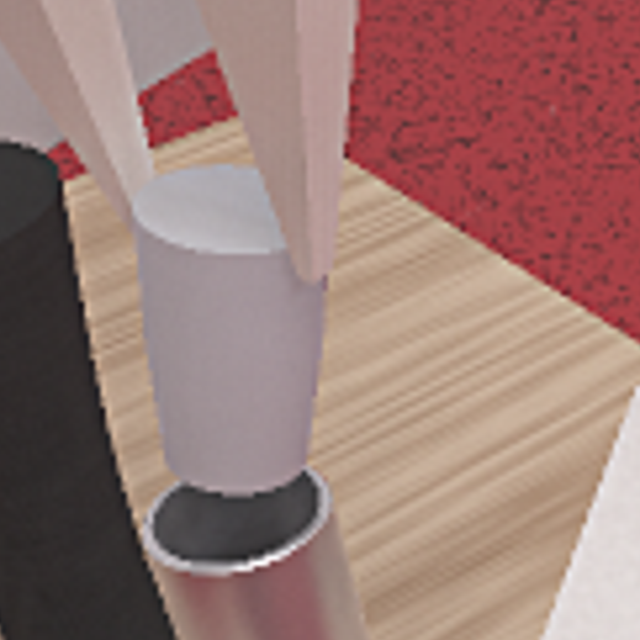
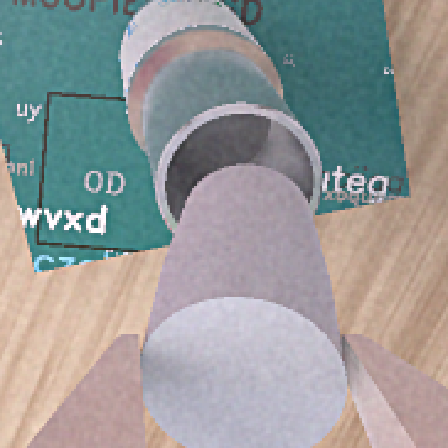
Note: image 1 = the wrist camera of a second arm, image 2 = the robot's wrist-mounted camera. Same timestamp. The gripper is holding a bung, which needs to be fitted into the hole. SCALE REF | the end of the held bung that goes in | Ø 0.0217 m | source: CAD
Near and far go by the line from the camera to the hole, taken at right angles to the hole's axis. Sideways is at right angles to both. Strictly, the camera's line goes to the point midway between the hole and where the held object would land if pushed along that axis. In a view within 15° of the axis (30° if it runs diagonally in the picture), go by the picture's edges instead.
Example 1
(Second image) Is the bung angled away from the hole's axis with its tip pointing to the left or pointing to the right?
right
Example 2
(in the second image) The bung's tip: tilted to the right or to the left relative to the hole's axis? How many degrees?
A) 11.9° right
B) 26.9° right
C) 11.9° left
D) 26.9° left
A
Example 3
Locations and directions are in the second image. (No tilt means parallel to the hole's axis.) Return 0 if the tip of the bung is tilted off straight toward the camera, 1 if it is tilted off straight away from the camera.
0
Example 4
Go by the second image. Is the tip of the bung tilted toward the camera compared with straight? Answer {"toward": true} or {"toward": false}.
{"toward": true}
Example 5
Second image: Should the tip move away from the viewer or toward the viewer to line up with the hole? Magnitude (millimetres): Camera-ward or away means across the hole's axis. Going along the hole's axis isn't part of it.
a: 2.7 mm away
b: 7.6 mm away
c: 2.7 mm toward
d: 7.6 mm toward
c
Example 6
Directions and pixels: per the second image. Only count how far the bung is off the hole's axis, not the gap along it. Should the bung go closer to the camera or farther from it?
Closer
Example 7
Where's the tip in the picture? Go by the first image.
(236, 454)
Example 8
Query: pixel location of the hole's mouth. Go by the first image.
(236, 510)
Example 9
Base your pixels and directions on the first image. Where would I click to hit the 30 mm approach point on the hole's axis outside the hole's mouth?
(178, 321)
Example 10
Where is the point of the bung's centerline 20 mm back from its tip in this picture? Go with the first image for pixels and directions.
(234, 323)
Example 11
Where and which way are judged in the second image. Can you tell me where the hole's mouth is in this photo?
(239, 184)
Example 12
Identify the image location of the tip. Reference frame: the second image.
(246, 221)
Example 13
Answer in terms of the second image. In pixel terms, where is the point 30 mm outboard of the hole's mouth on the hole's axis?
(274, 268)
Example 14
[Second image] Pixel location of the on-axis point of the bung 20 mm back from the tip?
(243, 301)
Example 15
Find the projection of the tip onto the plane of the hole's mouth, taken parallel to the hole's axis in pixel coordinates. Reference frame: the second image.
(239, 202)
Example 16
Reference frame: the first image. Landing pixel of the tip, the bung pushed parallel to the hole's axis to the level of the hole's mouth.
(249, 498)
